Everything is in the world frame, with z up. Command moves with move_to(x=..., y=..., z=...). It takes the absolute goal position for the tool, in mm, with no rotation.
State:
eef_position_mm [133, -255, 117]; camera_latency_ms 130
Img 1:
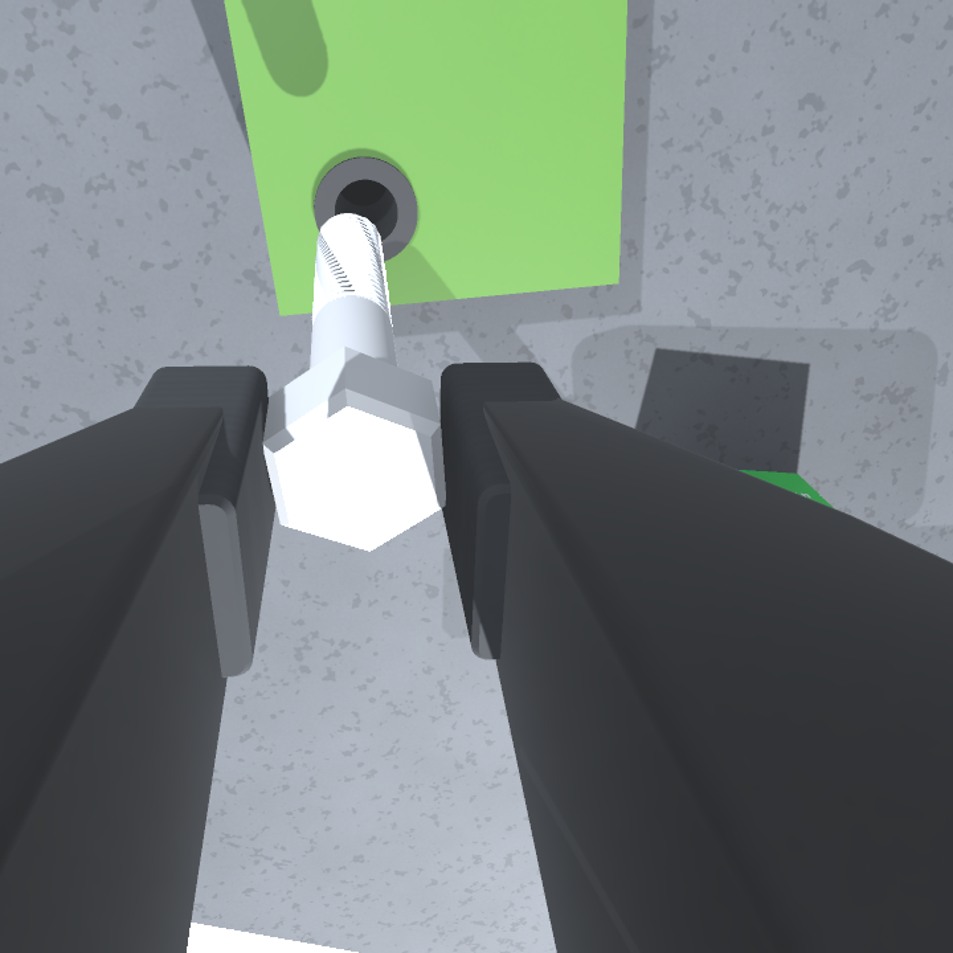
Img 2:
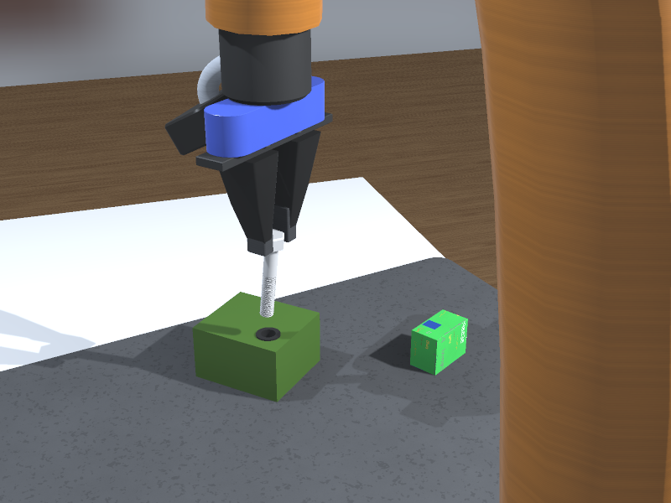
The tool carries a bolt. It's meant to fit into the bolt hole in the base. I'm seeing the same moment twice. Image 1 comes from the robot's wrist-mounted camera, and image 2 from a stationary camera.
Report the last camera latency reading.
130 ms

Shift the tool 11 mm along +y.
move_to(x=133, y=-244, z=117)
